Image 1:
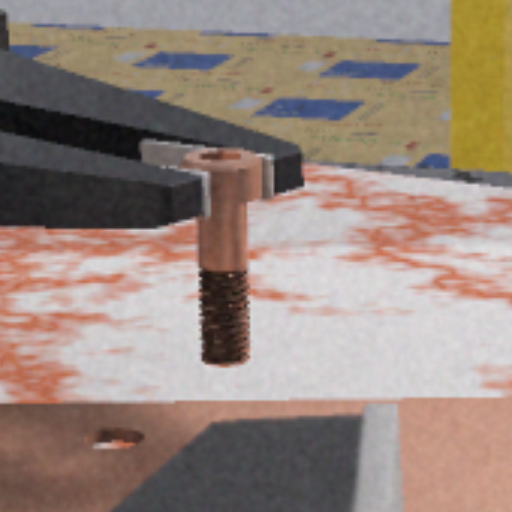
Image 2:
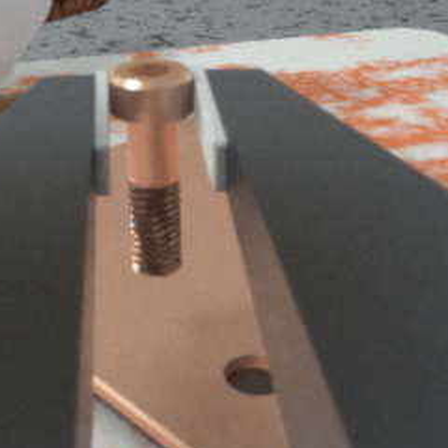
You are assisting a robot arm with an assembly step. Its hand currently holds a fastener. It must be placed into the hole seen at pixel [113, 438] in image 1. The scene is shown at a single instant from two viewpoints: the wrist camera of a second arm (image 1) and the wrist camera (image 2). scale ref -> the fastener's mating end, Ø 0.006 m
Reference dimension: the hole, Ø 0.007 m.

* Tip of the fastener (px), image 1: [225, 359]
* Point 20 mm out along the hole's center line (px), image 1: [107, 271]
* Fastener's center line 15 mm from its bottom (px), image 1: [222, 233]
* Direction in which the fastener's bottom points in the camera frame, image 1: [0.01, 0.95, 0.30]
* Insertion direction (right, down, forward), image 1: [0.01, 0.95, 0.30]
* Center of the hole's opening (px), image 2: [255, 374]
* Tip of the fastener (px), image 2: [156, 265]
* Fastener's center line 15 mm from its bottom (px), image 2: [153, 146]
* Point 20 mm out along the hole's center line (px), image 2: [256, 209]
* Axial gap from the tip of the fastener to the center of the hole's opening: 8.7 mm
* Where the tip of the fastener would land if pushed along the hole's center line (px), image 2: [158, 330]
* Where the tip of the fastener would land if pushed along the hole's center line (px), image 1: [227, 430]
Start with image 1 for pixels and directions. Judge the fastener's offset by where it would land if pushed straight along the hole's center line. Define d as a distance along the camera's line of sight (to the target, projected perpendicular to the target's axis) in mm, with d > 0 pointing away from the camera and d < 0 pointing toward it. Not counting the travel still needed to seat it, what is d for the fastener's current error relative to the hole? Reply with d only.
1.2
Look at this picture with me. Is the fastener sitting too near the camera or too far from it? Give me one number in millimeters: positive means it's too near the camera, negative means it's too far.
-1.2 mm
